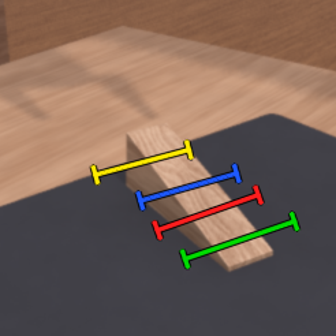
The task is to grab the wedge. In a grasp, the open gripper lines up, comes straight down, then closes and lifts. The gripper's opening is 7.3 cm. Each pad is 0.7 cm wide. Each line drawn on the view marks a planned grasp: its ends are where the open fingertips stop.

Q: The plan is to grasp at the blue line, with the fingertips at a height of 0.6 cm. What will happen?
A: It's held firmly, and lifts cleanly.
